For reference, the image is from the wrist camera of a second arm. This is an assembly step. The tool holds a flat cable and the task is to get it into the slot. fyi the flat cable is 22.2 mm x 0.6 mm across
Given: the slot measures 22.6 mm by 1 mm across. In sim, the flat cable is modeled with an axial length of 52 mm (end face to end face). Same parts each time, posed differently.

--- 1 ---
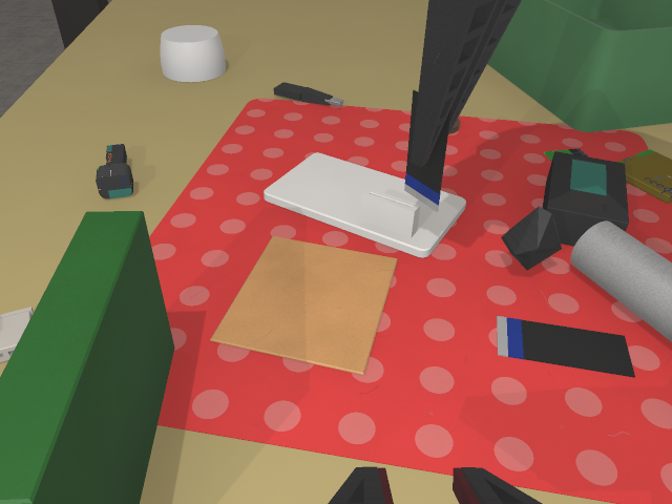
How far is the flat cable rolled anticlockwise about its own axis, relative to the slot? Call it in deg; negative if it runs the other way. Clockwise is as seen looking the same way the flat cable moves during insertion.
-21.6
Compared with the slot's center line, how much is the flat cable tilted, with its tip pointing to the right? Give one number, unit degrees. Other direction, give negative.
+1.2
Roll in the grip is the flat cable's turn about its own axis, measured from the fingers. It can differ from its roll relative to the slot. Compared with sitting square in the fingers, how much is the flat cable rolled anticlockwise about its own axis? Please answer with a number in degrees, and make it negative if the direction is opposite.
-19.0
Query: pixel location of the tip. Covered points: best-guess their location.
(420, 200)

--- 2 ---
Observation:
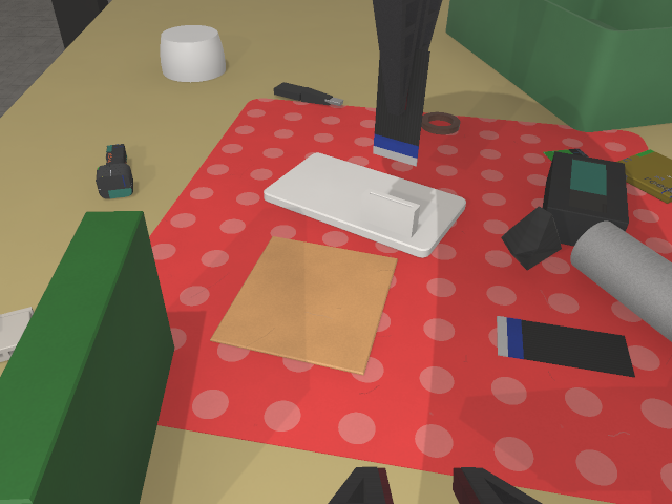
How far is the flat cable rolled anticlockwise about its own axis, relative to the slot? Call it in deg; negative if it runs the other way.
0.0
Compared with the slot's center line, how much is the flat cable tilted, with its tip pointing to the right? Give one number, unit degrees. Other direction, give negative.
0.0
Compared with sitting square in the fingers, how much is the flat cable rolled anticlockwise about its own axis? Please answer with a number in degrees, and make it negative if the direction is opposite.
0.0
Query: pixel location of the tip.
(394, 159)

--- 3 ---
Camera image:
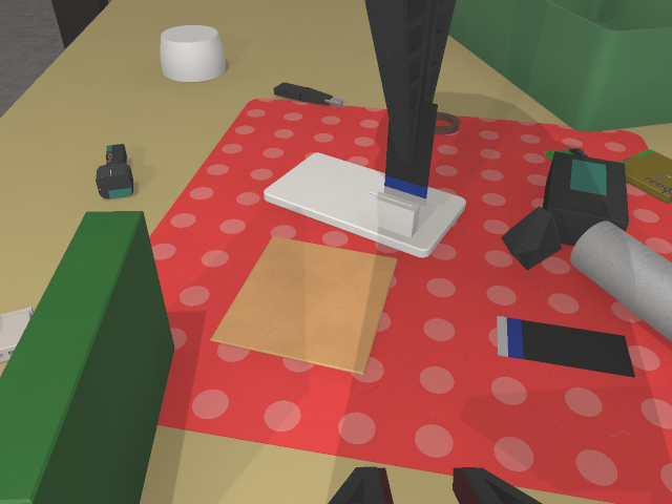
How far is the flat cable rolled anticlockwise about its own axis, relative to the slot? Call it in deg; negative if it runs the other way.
0.0
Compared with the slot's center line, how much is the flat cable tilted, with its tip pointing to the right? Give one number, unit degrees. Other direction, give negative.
+0.8
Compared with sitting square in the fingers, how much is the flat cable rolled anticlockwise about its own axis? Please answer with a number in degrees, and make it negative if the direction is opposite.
0.0
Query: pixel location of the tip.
(404, 198)

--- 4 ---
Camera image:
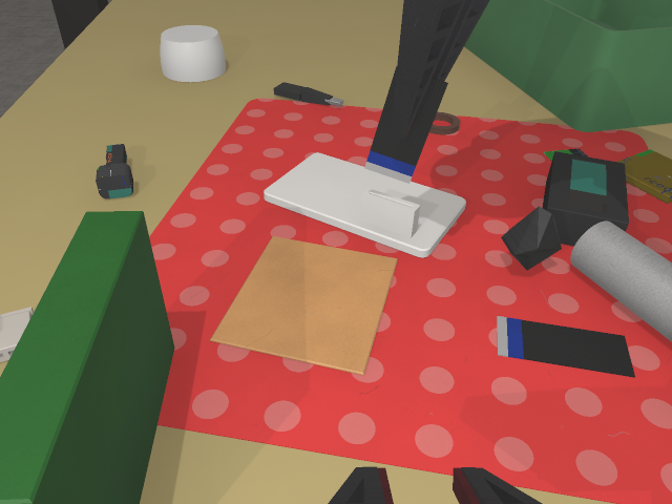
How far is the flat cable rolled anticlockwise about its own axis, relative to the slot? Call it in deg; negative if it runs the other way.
+16.8
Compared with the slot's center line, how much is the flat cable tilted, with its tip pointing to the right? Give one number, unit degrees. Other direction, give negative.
-12.1
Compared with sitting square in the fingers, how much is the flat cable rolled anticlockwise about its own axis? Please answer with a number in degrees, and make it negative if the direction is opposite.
+21.2
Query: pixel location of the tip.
(386, 175)

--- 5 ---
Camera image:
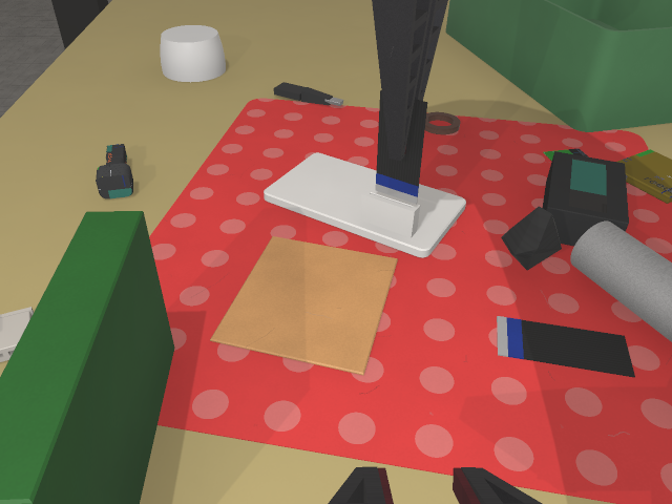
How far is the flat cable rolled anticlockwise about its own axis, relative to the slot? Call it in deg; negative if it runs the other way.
-0.7
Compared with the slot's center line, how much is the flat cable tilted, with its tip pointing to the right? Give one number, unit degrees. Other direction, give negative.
+1.1
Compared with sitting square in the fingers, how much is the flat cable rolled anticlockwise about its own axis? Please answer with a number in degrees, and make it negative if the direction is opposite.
-8.1
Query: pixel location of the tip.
(395, 196)

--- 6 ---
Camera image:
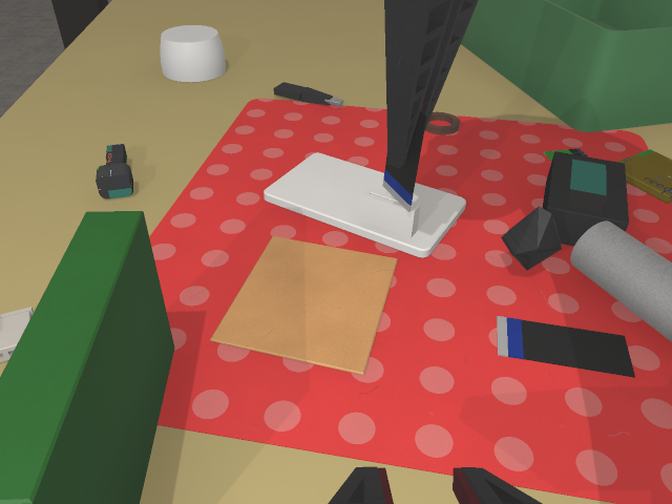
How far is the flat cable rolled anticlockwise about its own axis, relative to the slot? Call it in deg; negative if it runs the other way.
-27.9
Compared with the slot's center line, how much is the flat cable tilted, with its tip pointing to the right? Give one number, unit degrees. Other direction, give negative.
-2.3
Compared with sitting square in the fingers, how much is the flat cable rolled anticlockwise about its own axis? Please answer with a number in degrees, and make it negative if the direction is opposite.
-27.6
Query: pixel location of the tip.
(396, 198)

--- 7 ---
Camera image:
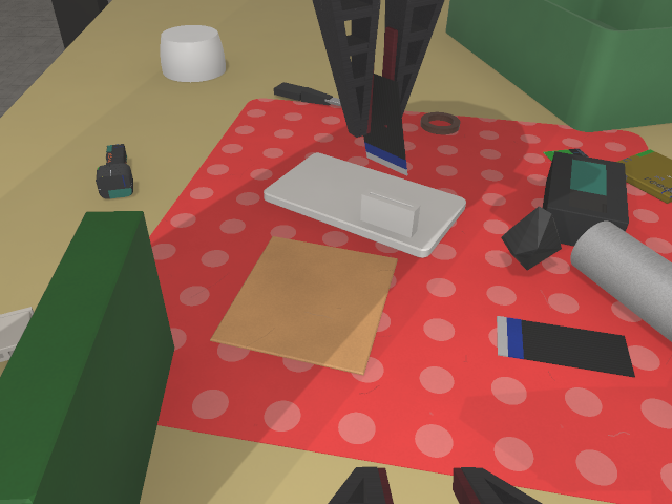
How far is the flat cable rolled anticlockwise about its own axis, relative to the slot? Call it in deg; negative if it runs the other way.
-8.9
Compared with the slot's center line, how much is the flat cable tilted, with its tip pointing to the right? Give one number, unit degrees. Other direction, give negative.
+8.7
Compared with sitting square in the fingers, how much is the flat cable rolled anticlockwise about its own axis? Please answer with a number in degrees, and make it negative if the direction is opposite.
+16.5
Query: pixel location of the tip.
(387, 166)

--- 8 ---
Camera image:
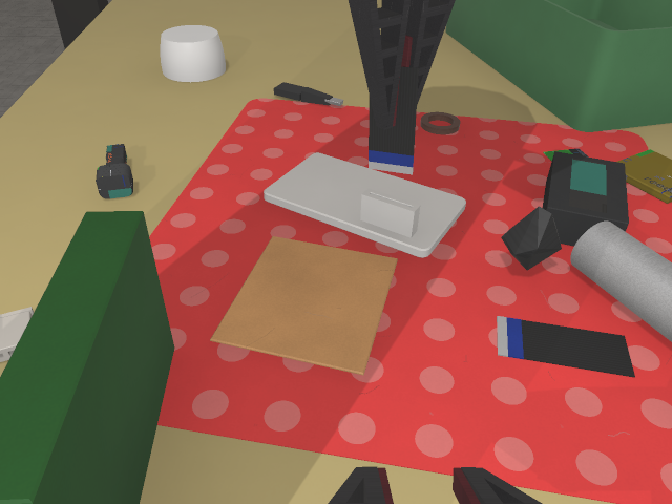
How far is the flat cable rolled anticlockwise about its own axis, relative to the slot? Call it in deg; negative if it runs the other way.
+11.5
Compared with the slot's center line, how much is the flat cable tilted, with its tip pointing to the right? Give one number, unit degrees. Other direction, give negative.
+2.9
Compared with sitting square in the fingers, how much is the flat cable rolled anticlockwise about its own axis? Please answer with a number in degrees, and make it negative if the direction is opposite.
+31.6
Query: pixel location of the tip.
(390, 171)
